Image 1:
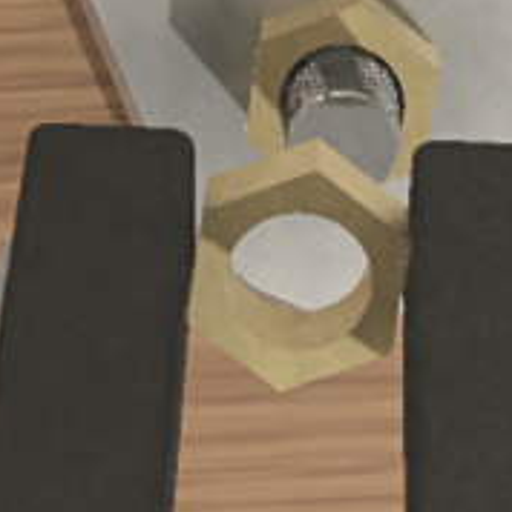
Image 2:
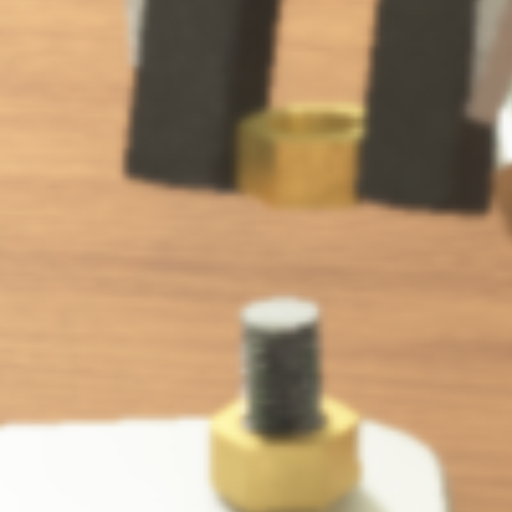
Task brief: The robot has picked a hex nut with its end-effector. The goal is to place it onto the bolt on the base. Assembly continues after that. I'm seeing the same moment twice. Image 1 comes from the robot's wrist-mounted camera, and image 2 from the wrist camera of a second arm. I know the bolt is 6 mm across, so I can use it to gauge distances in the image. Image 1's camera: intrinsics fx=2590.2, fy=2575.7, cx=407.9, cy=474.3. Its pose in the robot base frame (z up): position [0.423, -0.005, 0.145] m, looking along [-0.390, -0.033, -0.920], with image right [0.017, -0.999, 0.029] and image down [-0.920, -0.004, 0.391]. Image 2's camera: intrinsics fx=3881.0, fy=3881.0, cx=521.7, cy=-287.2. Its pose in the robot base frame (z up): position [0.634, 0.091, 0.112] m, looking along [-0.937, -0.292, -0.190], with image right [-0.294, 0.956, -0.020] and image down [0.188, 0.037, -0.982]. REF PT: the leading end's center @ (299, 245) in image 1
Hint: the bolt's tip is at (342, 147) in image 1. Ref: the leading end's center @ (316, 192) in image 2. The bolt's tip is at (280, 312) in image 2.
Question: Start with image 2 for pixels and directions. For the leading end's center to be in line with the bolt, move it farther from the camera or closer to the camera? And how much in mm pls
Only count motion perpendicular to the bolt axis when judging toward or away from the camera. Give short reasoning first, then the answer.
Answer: Image 2: leading end at (316, 192), bolt at (280, 312)
Image 1: leading end at (299, 245), bolt at (342, 147)
Let g be the gap along the axis, d the offset away from image 2's camera, and s the offset to the right in image 2
s ≈ 2.8 mm
In image 2 it looks 8.4 mm out along the axis: 0.94 g + 0.34 d = 8.4
In image 1 it looks 4.6 mm out along the axis: 0.27 g + 0.91 d + 0.32 s = 4.6
Solving: g = 8.4 mm, d = 1.6 mm
Final answer: Closer, 1.6 mm
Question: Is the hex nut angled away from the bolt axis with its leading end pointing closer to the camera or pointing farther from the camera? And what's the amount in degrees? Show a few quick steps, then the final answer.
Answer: If it were straight, the hex nut would be seen about 72° from end-on
It's seen about 74° from end-on
Its rear end leans 74 - 72 = 2° farther from the camera, so its leading end points closer to the camera
Final answer: Closer, 2°
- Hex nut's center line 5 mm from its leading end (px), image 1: (298, 282)
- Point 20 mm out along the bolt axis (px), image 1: (345, 273)
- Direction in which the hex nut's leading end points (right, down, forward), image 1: [-0.03, -0.42, 0.91]
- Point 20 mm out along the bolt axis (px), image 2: (271, 43)
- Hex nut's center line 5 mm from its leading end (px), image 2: (314, 124)
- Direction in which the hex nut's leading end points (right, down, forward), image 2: [0.01, 0.99, 0.16]
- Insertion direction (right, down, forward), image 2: [0.02, 0.98, 0.19]
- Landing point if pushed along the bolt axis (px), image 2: (319, 303)
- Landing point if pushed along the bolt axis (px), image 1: (301, 194)
